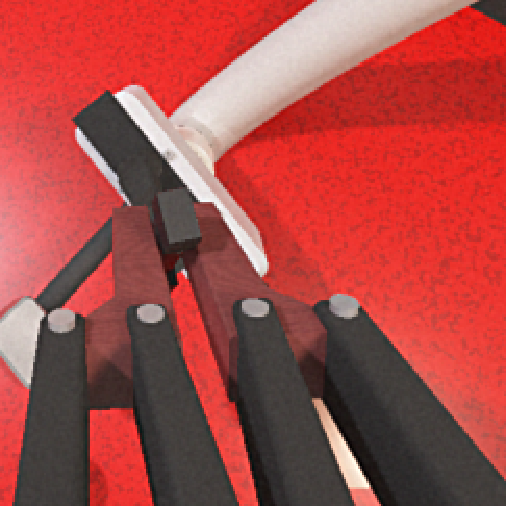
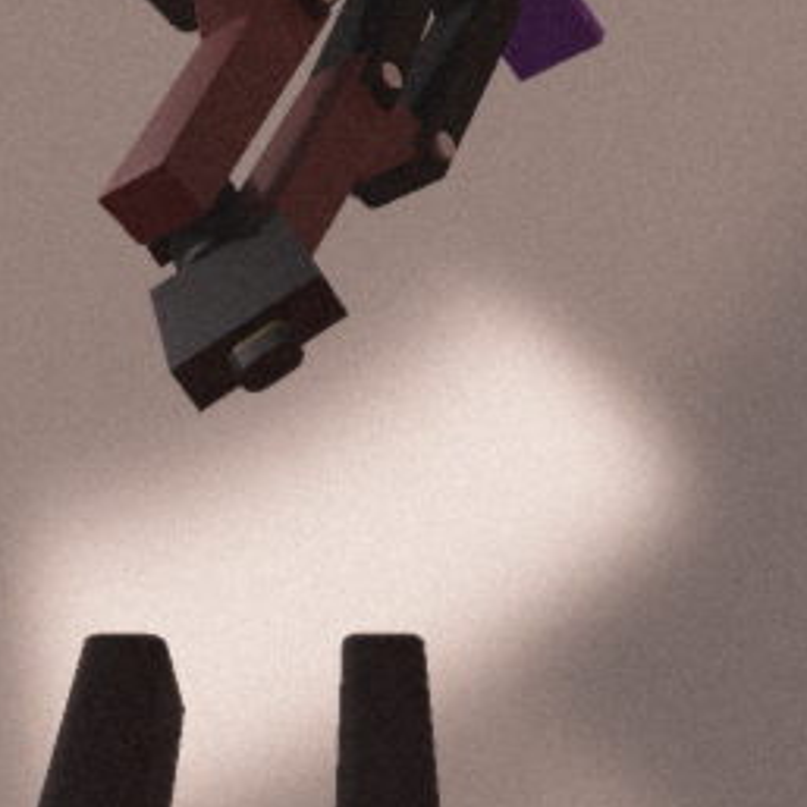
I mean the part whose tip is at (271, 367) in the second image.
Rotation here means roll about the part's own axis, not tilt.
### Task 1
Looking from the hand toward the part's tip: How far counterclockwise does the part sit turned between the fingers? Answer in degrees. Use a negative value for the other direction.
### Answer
8

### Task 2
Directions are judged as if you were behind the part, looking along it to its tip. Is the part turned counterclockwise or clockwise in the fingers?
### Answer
counterclockwise

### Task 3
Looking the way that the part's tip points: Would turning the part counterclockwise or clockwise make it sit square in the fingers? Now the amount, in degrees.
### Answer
clockwise, 8°
